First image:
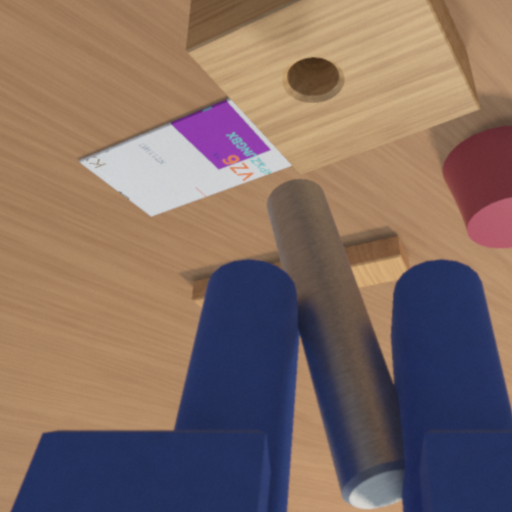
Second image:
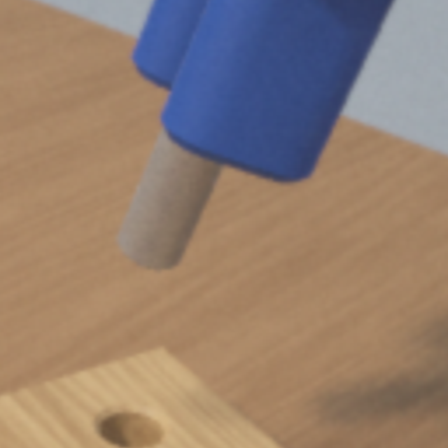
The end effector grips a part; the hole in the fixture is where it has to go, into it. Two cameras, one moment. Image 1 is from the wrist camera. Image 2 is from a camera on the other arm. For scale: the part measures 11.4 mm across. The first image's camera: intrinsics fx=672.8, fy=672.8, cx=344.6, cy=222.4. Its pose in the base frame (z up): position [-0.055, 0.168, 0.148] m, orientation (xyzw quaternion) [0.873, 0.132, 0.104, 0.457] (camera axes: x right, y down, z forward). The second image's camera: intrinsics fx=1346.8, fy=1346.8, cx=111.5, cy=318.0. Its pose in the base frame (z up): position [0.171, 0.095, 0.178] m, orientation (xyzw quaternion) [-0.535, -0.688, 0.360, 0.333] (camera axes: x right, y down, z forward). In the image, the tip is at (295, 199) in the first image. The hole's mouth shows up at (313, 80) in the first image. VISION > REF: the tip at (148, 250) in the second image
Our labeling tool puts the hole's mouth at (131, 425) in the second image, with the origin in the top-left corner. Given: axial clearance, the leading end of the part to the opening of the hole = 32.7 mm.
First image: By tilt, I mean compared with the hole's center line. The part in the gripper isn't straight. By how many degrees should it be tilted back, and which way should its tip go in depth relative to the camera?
13°, tip toward the camera
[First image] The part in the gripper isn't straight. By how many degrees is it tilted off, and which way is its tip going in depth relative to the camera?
13°, tip away from the camera
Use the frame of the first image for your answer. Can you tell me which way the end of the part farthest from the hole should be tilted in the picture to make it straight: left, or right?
Left
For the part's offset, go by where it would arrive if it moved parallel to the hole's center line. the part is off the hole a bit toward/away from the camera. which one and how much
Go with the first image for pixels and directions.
toward, 1 mm
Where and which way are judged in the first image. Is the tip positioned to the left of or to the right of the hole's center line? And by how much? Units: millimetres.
5 mm left
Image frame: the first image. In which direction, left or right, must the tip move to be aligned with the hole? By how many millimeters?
5 mm right
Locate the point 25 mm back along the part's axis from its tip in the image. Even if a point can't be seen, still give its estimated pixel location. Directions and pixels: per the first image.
(325, 295)
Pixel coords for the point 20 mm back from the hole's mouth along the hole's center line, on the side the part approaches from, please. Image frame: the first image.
(316, 150)
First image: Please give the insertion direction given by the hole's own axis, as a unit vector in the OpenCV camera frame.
[-0.06, -0.83, 0.56]
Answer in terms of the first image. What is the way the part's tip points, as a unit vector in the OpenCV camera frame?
[-0.25, -0.66, 0.71]
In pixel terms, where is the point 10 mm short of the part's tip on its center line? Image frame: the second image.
(168, 205)
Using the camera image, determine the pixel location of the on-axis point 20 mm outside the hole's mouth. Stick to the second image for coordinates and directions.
(141, 330)
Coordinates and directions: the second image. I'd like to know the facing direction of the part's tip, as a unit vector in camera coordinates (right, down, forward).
[-0.31, 0.72, 0.63]
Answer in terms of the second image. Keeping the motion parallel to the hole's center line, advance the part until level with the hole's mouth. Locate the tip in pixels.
(132, 410)
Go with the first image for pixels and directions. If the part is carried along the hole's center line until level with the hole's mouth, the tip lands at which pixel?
(292, 79)
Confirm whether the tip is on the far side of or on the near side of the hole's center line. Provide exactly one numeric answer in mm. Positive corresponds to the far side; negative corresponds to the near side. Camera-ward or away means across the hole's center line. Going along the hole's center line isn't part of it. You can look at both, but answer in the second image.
5
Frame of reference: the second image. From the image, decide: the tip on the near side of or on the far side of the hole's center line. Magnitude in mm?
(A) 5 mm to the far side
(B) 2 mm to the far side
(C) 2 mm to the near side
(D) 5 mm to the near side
A
